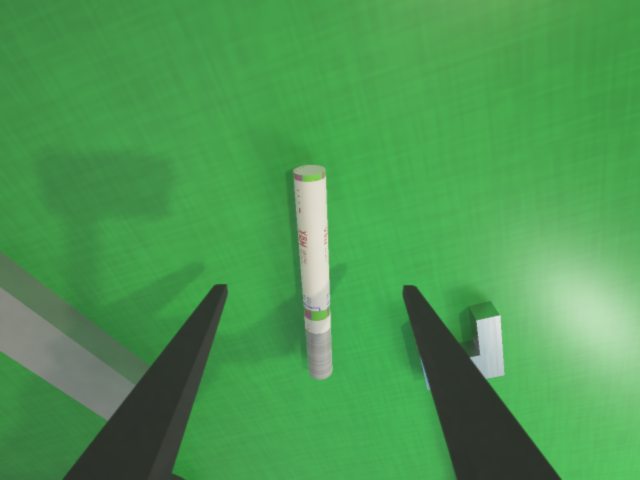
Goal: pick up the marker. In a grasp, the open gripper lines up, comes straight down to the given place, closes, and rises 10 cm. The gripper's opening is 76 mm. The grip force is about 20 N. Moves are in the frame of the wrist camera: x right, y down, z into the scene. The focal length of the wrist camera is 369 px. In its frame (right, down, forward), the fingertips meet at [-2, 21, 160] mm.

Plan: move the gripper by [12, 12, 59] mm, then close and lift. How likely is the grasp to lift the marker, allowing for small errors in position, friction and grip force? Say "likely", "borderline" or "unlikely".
borderline

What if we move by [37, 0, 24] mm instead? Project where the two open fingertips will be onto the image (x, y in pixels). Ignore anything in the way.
[314, 281] and [466, 282]
